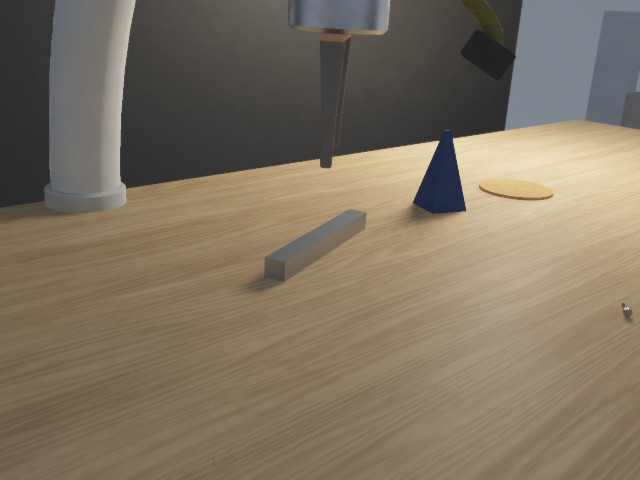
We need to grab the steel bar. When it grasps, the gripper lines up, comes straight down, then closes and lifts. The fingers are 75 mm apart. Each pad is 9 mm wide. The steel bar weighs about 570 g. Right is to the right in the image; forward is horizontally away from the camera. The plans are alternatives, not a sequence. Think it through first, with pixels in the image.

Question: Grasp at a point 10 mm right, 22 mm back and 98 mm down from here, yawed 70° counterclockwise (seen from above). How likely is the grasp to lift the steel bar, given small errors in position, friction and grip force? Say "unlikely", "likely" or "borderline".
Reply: Open fingertips: [298, 260] and [373, 277]
Their height above the table: 5 mm
Way in: a finger hits the steel bar at [295, 245].
Answer: unlikely

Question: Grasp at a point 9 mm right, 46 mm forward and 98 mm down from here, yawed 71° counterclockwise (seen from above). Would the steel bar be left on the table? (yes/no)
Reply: Open fingertips: [299, 237] and [367, 251]
Their height above the table: 5 mm
Way in: clear.
The fingers overlap it by 14 mm from their tips.
Width at the pads: 20 mm
Once gripped, the pads press on it head-on.
Weight: about 570 g
Center of mass: [320, 241], 9 mm horizontally from the middle of where it's gripped
The pads can hold that.
Answer: no

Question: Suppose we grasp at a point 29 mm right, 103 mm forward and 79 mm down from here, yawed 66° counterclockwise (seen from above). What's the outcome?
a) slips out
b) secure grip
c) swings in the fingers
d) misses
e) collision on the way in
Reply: Open fingertips: [321, 205] and [383, 218]
Their height above the table: 24 mm
Way in: clear.
Between the pads: nothing. They close 5 mm short of it.
Answer: d
